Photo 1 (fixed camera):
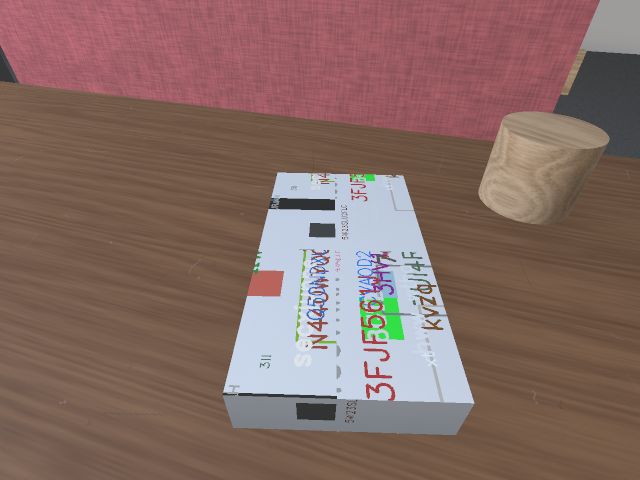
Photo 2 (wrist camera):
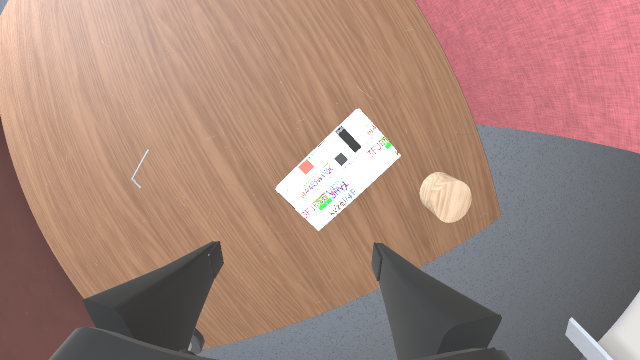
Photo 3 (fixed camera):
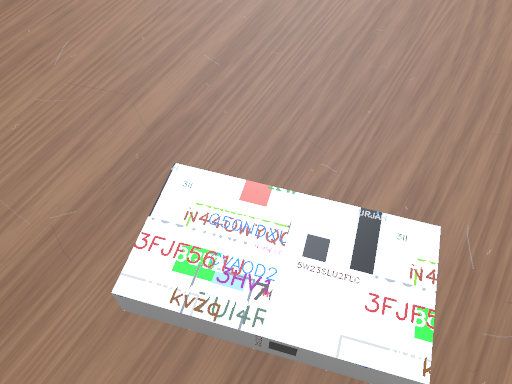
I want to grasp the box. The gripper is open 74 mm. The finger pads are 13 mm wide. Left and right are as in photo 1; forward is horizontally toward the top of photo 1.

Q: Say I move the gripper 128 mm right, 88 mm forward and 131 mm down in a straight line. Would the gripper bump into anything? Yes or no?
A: No
